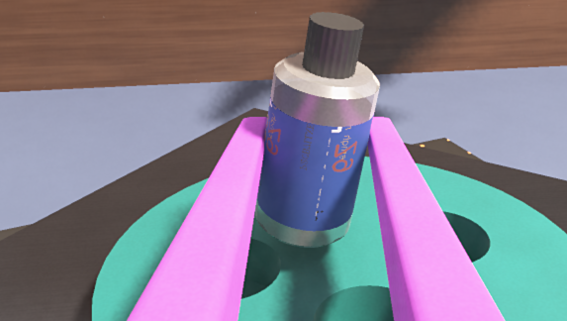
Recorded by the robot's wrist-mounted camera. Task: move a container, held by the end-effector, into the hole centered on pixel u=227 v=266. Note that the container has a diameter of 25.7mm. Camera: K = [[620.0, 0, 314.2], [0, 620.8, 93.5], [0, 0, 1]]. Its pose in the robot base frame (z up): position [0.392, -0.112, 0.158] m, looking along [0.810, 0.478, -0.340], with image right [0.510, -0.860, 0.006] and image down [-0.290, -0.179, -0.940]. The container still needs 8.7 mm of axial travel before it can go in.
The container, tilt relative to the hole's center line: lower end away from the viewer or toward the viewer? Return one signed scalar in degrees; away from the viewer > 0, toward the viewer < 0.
+5

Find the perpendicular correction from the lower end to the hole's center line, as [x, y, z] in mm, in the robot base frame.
[-16.8, 12.6, 0.0]

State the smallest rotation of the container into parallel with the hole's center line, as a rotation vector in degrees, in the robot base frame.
[-9, -1, 0]

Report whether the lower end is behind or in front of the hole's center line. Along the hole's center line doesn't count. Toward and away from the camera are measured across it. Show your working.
Lower end at [301, 221], hole at [227, 266]
Gap along the axis ≈ 8.7 mm
Pushed straight in, it lands at [301, 249]
Its miss has a component of 13.6 px away from the viewer
Scale that way ≈ 2.19 px/mm
Offset = 13.6 / 2.19 = 6.2 mm
Answer: behind

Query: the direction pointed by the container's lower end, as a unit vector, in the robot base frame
[-0.01, 0.16, -0.99]

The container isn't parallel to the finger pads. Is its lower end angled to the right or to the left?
left

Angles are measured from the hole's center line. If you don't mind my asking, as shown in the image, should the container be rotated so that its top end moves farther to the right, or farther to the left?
Its top end should move 8° farther to the left.

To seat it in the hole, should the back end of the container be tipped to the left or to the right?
left

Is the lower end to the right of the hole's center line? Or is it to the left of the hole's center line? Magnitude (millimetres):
right, 20.0 mm

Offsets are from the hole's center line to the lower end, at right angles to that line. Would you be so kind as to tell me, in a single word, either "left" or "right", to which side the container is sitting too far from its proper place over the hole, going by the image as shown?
right
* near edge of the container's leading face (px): [304, 247]
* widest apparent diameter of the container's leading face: 80 px
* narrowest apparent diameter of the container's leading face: 48 px
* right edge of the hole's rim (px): [280, 263]
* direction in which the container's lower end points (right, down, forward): [-0.15, 0.90, 0.40]
